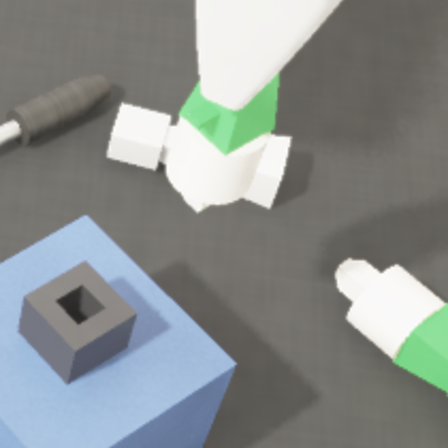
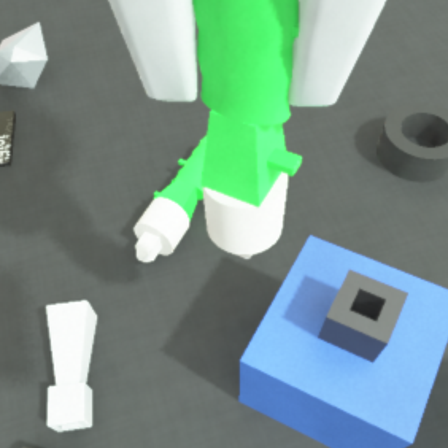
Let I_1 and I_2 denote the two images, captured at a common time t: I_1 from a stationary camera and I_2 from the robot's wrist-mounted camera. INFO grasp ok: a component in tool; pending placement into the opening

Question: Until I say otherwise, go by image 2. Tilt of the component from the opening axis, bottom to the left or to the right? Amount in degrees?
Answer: right, 1 degree
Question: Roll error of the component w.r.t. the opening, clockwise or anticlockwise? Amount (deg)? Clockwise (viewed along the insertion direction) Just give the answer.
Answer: 0 degrees
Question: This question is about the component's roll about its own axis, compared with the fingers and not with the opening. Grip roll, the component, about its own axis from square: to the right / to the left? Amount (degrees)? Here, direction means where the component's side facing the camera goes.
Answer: left, 26 degrees
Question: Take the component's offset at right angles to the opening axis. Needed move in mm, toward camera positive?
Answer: 3 mm
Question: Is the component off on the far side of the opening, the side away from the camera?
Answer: Yes
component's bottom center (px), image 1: (197, 203)
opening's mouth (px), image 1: (80, 304)
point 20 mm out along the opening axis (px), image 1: (97, 232)
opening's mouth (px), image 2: (367, 304)
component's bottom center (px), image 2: (244, 252)
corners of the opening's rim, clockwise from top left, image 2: (359, 288), (386, 299), (376, 321), (349, 310)
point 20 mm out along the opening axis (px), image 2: (400, 247)
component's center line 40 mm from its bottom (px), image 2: (244, 63)
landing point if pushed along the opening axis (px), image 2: (243, 264)
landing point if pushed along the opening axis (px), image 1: (192, 220)
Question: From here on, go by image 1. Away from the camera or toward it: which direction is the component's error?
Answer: Away from the camera.
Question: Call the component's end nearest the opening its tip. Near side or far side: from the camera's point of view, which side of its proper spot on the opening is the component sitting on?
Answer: Far side
